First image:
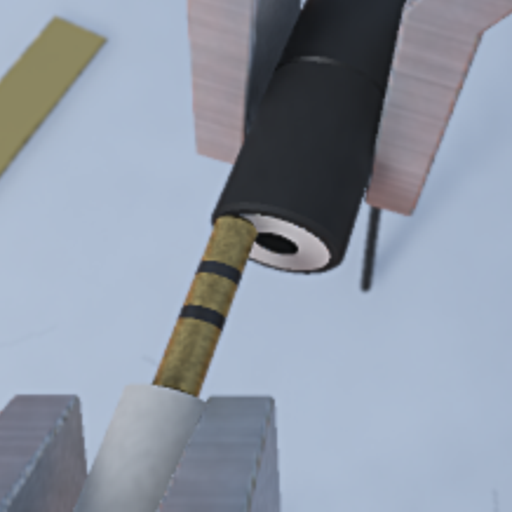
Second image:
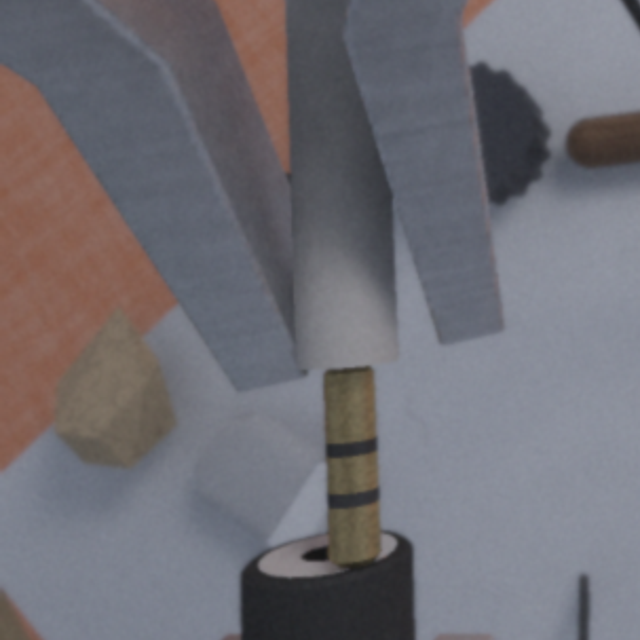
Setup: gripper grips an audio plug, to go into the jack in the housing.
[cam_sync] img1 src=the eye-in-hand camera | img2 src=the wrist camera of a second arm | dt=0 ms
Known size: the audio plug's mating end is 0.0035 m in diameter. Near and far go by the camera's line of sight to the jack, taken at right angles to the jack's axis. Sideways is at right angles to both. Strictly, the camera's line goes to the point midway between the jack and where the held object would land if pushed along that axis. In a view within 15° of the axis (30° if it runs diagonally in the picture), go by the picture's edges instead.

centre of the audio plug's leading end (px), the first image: x=239, y=221
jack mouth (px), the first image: x=276, y=243
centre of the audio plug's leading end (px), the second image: x=355, y=562
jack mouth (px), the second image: x=329, y=552
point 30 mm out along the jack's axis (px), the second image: x=320, y=154
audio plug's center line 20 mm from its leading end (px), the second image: x=345, y=281
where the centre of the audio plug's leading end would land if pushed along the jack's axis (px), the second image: x=356, y=565
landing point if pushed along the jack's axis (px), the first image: x=239, y=219

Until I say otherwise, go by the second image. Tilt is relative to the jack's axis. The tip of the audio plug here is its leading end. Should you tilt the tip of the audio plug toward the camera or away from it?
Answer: away

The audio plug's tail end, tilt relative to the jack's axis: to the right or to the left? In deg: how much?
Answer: 1° left

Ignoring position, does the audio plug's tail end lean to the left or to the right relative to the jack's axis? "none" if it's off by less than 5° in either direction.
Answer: none

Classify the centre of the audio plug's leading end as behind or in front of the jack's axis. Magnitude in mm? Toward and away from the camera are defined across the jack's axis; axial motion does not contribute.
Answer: 4 mm in front

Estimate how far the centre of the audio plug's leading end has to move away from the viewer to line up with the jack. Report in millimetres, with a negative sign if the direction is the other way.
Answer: +4

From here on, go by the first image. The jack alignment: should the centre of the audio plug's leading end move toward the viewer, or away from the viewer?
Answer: away

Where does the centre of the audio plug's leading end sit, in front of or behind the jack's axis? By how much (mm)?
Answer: 2 mm in front

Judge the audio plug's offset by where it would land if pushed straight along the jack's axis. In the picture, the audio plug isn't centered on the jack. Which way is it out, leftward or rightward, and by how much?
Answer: Leftward, 4 mm

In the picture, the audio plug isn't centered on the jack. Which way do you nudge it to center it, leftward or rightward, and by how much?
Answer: Rightward, 4 mm
